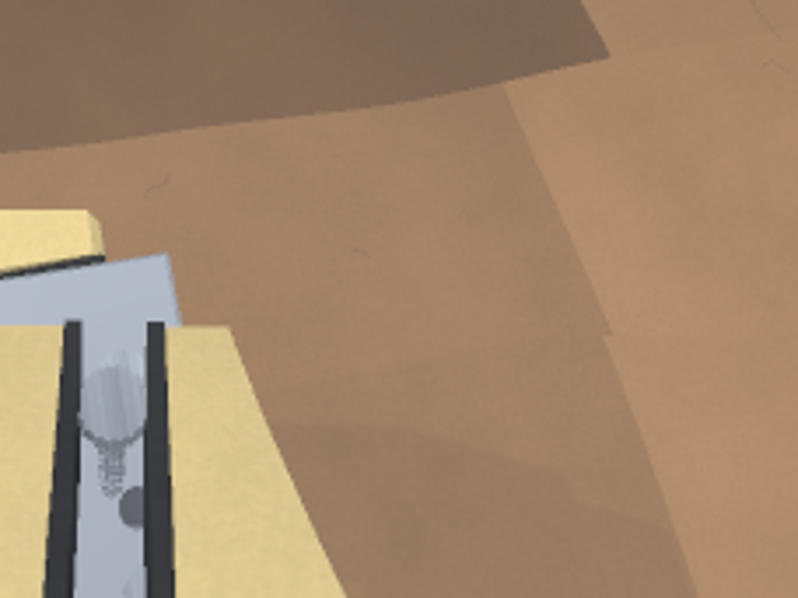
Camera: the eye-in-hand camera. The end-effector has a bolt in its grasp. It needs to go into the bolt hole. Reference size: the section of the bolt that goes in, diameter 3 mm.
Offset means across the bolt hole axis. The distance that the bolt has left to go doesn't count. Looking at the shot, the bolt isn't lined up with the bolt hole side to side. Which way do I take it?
Right
